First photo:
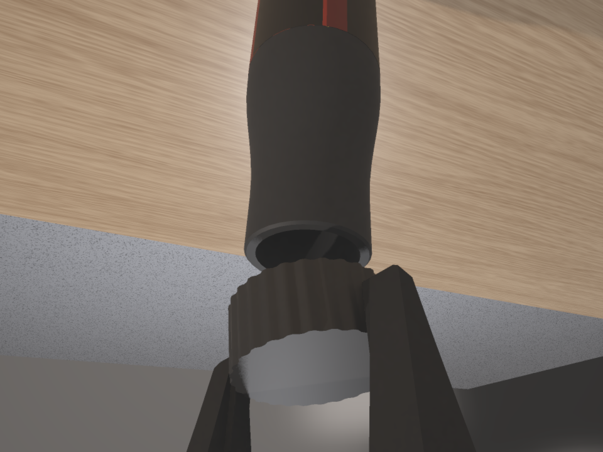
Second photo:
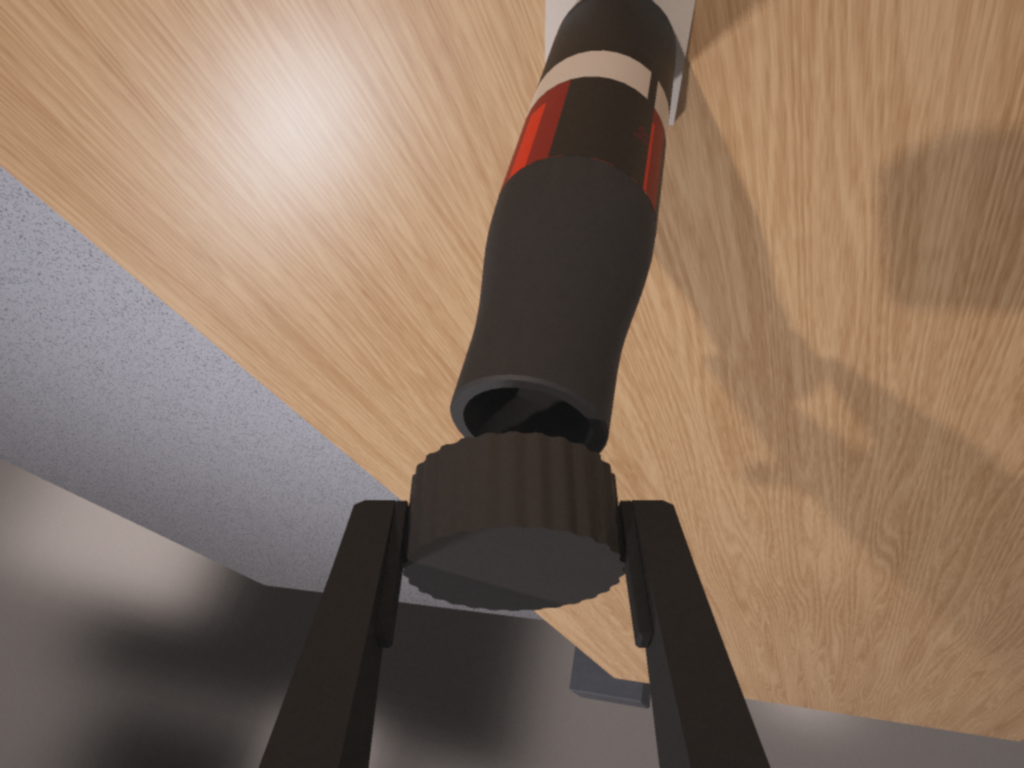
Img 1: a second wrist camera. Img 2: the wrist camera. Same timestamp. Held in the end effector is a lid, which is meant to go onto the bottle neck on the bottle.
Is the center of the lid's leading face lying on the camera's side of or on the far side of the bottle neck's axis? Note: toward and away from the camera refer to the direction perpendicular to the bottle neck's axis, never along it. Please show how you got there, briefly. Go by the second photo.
The second photo: leading end at (513, 487), bottle neck at (527, 428)
The first photo: leading end at (308, 305), bottle neck at (307, 256)
Let g be the gap along the axis, d the offset away from the second photo's camera, and s the offset to the right in the second photo
s ≈ 0.0 mm
In the second photo it looks 10.0 mm out along the axis: 0.84 g + 0.54 d = 10.0
In the first photo it looks 0.6 mm across the axis (right is positive): 0.6 d + 0.8 s = 0.6
Solving: g = 11.3 mm, d = 1.0 mm
Answer: far side
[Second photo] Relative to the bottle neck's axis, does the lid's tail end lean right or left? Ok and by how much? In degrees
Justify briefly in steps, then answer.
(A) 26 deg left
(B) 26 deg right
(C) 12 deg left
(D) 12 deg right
Leading end at (513, 487)
10 mm back along its center line: (513, 544)
If it were straight, that would be at (500, 543)
The difference has a component of 12.9 px right
At about 6.39 px/mm, that's 12.9 / 6.39 = 2.0 mm
Its tail end leans asin(2.0 / 10) = 12° that way, so its leading end points left
Answer: D
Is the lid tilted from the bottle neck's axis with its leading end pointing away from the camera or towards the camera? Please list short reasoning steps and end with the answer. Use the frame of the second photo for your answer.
If it were straight, the lid would be seen about 63° from end-on
It's seen about 61° from end-on
Its tail end leans 63 - 61 = 2° towards the camera, so its leading end points away from the camera
Answer: away
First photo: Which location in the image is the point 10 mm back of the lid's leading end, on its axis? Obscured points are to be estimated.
(314, 349)
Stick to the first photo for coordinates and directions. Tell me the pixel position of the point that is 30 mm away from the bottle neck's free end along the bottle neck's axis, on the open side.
(302, 396)
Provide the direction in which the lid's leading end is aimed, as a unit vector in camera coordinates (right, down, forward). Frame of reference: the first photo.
[-0.11, -0.76, 0.64]
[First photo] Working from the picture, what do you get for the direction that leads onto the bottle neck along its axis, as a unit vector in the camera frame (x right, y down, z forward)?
[0.04, -0.85, 0.52]
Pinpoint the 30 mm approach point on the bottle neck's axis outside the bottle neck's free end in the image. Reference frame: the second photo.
(488, 595)
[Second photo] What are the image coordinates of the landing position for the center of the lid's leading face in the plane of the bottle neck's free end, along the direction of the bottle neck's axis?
(526, 431)
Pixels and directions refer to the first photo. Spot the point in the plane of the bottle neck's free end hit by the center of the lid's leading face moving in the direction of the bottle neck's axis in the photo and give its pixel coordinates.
(310, 258)
